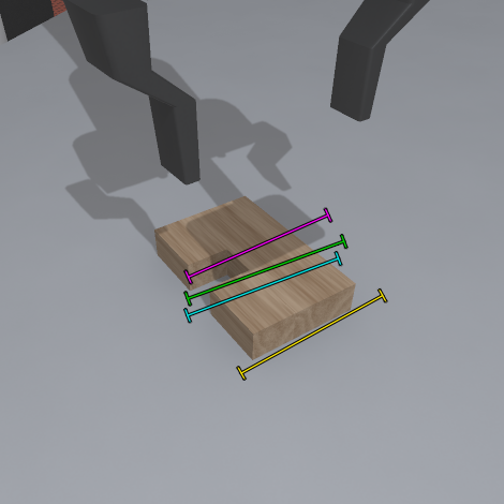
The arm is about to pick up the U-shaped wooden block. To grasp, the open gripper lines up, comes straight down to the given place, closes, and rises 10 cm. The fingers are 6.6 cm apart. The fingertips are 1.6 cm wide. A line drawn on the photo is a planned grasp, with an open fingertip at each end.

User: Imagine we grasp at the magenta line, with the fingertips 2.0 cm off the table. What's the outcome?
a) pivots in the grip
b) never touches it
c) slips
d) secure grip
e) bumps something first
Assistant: b
